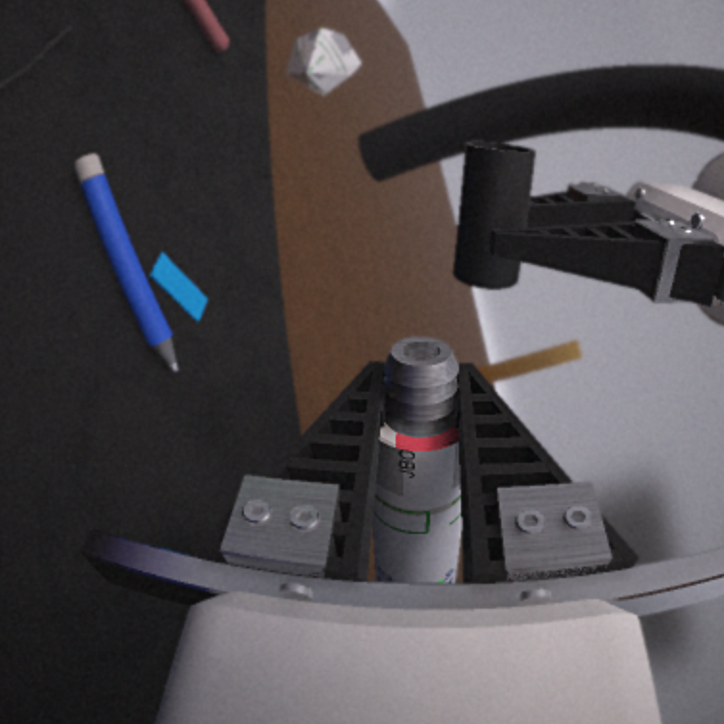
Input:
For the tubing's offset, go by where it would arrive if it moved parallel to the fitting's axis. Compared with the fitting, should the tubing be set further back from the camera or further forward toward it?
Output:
Further forward

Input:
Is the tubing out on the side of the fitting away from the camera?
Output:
Yes

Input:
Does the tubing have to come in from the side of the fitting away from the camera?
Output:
Yes

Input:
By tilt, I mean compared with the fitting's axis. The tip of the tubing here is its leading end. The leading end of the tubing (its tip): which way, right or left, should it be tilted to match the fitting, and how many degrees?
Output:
Right, 4°

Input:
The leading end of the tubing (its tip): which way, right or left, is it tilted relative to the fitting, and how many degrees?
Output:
Left, 4°

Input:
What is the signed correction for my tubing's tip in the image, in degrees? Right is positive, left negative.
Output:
4°

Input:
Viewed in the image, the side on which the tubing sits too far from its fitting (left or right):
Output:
Right

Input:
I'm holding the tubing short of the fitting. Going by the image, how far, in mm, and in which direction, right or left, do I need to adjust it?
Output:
15.2 mm, left

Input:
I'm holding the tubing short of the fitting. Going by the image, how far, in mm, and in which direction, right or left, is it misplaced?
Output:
15.2 mm, right
